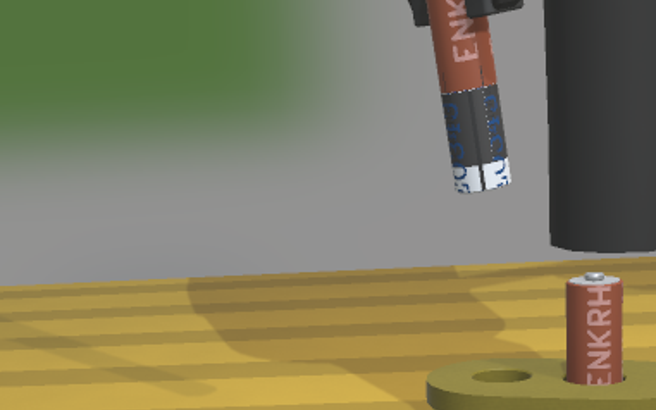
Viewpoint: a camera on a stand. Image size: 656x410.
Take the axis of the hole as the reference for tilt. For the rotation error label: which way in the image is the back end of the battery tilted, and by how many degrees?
Left, 7°
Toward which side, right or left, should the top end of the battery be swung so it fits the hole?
right
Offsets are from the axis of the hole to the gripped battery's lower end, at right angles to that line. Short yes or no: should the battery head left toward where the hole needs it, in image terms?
No
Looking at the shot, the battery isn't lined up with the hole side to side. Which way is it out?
Left
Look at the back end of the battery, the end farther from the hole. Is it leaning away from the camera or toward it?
Toward it
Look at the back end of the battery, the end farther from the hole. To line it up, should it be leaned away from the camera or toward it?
Away
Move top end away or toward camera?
away
